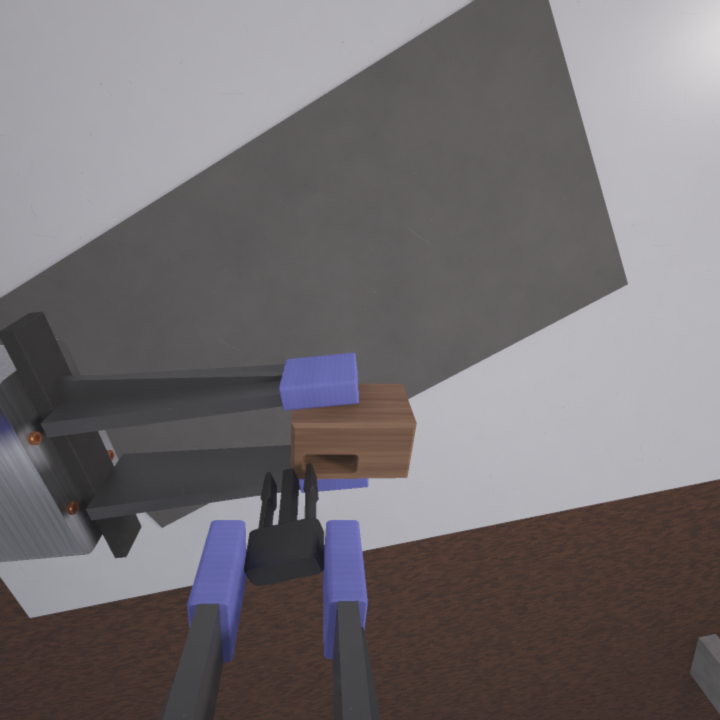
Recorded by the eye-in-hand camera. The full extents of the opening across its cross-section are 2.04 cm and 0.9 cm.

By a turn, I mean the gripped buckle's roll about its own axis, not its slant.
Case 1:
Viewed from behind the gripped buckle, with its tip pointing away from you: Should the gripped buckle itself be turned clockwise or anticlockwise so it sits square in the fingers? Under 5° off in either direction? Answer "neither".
clockwise
